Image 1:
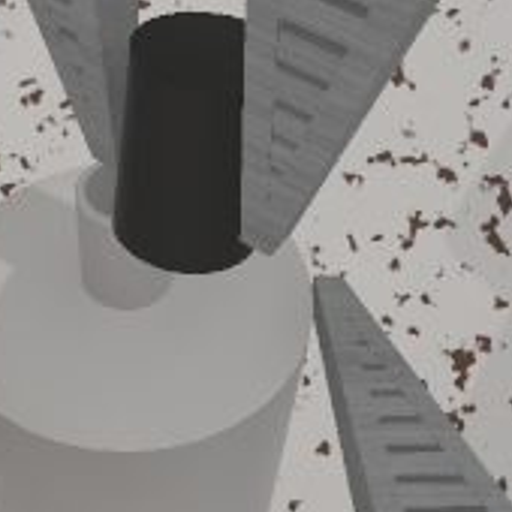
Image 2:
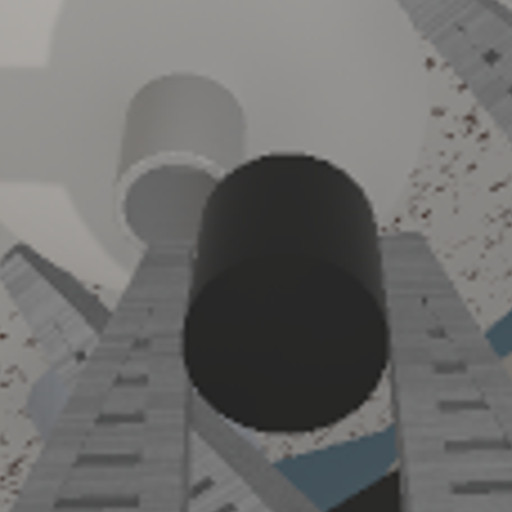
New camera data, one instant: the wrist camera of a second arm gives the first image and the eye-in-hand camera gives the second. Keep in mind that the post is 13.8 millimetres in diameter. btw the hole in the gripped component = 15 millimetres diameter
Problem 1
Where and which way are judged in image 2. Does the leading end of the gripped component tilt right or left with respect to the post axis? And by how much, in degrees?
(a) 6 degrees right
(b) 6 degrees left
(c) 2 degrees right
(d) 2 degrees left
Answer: c

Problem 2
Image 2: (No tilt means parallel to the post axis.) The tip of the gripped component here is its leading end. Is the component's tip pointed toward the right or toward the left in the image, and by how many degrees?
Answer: Toward the right, 2°

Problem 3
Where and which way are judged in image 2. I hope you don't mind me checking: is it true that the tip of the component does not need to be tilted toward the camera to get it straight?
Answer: No

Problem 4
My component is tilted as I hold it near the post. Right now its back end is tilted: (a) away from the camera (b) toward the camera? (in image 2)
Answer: b

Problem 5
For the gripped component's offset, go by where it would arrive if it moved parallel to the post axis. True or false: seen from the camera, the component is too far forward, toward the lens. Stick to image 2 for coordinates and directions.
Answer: False

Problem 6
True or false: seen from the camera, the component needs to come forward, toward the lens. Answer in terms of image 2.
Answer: True

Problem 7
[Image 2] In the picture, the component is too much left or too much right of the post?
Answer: Too much right
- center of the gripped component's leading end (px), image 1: (184, 228)
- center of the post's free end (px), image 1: (126, 188)
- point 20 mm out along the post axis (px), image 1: (124, 66)
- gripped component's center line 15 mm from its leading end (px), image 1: (201, 126)
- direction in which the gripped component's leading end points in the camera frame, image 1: [-0.10, 0.73, 0.67]
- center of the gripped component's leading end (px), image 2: (288, 234)
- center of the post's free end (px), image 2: (178, 210)
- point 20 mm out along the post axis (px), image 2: (167, 326)
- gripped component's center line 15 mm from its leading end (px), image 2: (286, 298)
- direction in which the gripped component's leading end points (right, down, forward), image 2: [-0.01, -0.45, 0.89]
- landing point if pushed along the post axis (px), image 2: (288, 225)
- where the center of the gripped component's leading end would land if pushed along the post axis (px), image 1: (184, 237)
